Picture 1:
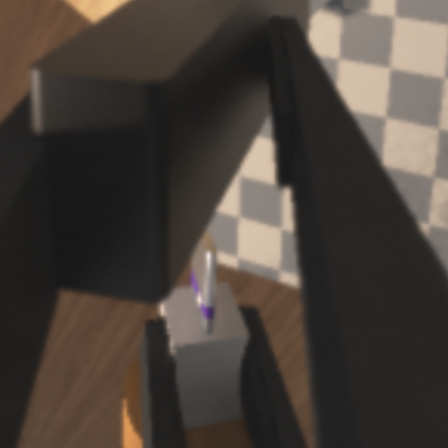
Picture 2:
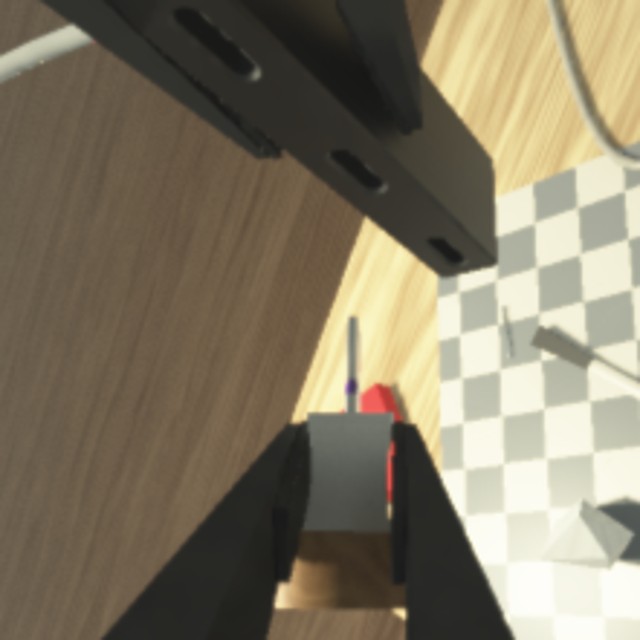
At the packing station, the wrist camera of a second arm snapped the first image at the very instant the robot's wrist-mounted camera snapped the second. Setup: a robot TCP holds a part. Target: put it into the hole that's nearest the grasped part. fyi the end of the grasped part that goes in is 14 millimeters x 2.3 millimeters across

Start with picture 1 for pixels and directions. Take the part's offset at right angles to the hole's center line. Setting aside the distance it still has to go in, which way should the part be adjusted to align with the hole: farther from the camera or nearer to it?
Nearer
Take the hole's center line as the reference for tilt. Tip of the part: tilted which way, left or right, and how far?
1.9° to the right
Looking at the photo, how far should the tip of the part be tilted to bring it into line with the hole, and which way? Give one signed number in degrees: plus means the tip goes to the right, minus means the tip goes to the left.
-1.9°
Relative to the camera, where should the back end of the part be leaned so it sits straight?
Toward the camera
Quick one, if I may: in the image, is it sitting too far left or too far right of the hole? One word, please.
left
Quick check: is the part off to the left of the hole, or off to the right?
It's off to the left.
